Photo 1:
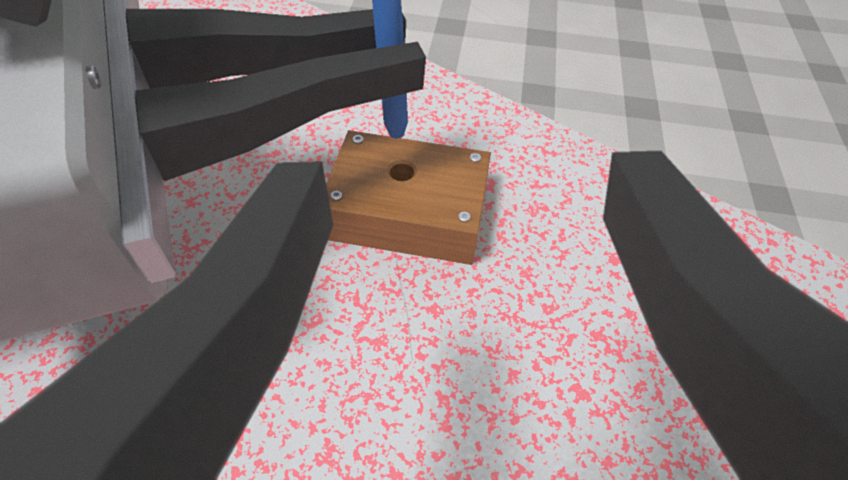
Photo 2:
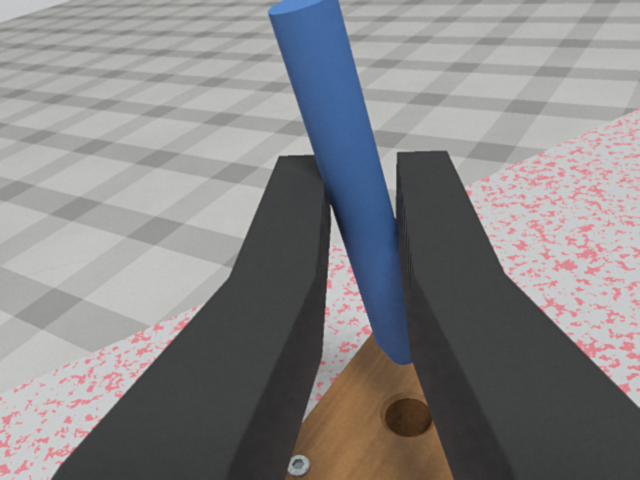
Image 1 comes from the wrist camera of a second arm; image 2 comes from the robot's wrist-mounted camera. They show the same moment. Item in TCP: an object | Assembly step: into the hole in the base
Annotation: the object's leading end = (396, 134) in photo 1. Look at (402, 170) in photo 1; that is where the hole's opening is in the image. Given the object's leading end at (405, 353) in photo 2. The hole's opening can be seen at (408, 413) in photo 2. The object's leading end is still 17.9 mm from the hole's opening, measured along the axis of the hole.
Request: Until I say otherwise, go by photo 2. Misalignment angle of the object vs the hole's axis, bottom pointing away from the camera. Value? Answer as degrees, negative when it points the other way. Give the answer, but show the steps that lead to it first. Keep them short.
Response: If it were straight, the object would be seen about 45° from end-on
It's seen about 44° from end-on
Its upper end leans 45 - 44 = 1° towards the camera, so its bottom points away from the camera
Answer: 1
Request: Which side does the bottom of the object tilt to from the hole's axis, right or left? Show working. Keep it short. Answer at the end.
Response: Bottom at (405, 353)
50 mm back along its center line: (322, 72)
If it were straight, that would be at (381, 58)
The difference has a component of 60.2 px left
At about 8.24 px/mm, that's 60.2 / 8.24 = 7.3 mm
Its upper end leans asin(7.3 / 50) = 8° that way, so its bottom points right
Answer: Right
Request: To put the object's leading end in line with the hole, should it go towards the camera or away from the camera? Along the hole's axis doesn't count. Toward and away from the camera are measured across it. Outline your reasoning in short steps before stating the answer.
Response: Photo 2: bottom at (405, 353), hole at (408, 413)
Photo 1: bottom at (396, 134), hole at (402, 170)
Let g be the gap along the axis, d the offset away from photo 2's camera, and s the offset to the right in photo 2
s ≈ 0.3 mm
In photo 2 it looks 9.7 mm out along the axis: 0.63 g + 0.78 d = 9.7
In photo 1 it looks -1.8 mm across the axis (right is positive): 0.95 d + 0.31 s = -1.8
Solving: g = 17.9 mm, d = -2.0 mm
Answer: Away
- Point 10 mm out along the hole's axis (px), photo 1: (402, 150)
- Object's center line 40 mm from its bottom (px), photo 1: (387, 15)
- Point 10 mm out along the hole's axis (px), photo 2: (405, 377)
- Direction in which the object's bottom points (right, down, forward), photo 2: [0.28, 0.79, 0.54]
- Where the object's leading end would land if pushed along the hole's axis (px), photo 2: (410, 422)
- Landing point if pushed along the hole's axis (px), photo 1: (396, 172)
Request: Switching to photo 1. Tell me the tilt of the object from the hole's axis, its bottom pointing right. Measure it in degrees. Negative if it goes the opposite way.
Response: 4
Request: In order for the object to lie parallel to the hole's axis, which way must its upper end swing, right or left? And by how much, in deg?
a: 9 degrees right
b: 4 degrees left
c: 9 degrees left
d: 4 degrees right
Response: d
